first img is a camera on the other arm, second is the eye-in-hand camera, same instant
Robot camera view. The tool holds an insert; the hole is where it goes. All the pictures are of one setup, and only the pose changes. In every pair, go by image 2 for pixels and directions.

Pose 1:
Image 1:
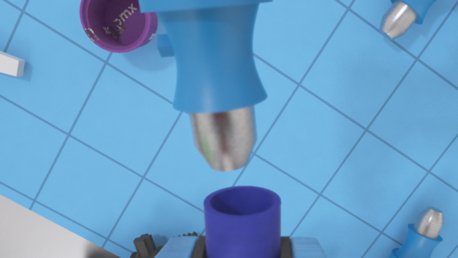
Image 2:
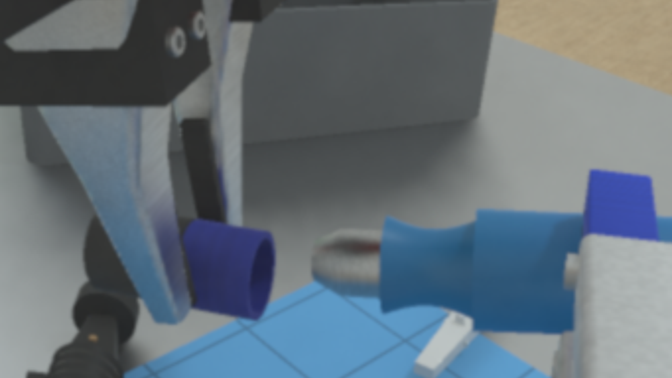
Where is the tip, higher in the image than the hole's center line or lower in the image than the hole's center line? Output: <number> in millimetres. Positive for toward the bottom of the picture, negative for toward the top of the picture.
-4.6

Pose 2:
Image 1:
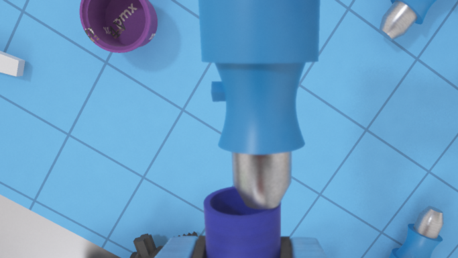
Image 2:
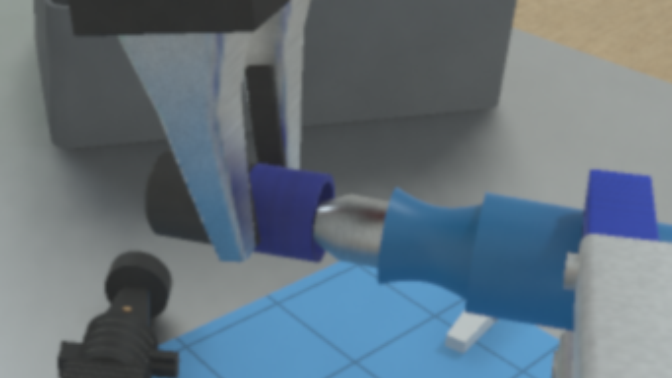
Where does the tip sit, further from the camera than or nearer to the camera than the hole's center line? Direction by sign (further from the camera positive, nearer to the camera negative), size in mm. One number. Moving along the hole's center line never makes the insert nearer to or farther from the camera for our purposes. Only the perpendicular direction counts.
-4.9
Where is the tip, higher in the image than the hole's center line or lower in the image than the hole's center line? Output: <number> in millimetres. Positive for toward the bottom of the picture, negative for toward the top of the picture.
0.8

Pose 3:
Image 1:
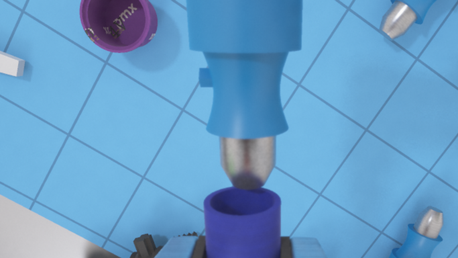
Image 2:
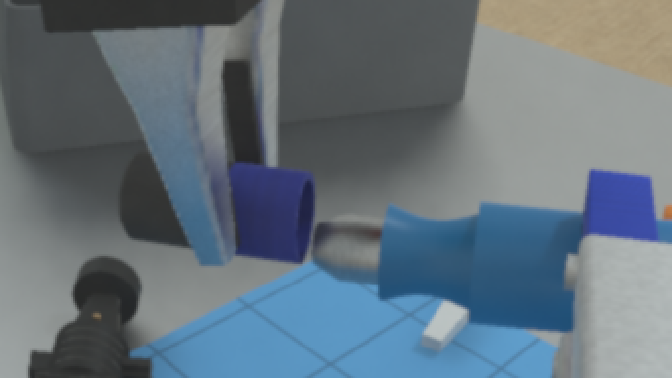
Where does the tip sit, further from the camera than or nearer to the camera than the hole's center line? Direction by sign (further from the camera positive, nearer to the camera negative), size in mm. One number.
1.4
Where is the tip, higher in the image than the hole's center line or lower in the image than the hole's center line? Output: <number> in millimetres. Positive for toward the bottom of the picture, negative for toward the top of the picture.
4.5

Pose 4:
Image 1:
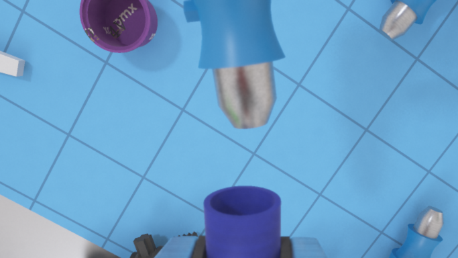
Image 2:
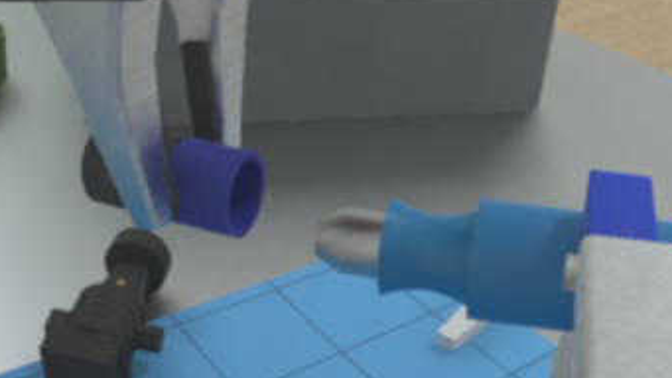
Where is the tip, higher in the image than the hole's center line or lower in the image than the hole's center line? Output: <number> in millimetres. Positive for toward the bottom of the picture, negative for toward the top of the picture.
4.6
